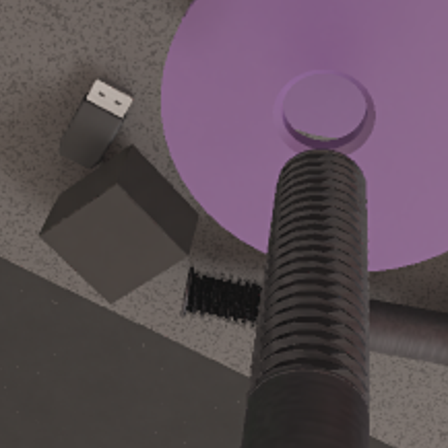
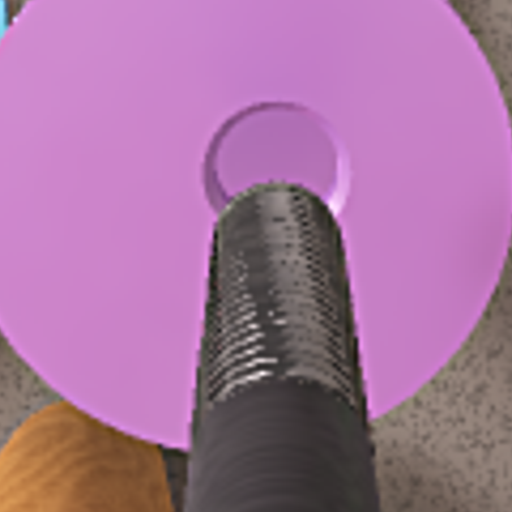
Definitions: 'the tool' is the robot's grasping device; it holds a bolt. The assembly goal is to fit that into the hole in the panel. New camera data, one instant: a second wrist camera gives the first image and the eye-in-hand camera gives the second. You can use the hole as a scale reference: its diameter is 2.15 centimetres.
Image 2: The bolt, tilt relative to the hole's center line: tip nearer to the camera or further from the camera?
Further

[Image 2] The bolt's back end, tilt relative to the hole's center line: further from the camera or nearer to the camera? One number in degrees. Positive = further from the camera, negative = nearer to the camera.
-2

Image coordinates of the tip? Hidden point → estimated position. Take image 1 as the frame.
(321, 184)

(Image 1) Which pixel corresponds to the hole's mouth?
(324, 115)

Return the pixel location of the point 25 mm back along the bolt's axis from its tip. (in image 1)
(317, 255)

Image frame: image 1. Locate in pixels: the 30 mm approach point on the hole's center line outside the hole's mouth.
(321, 177)

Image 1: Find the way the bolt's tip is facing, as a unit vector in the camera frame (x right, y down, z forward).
[0.07, -0.52, 0.85]

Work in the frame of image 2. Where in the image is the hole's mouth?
(276, 173)

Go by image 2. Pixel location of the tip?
(277, 243)

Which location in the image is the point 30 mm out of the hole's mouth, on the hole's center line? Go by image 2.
(278, 243)

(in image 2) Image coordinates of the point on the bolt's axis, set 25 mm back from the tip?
(278, 311)

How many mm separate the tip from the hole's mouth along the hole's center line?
31.7 mm

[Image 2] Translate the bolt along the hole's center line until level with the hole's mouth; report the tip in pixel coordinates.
(275, 169)

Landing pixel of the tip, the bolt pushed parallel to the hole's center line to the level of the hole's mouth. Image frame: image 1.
(323, 118)

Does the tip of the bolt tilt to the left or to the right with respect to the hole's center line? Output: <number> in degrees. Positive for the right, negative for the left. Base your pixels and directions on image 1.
1
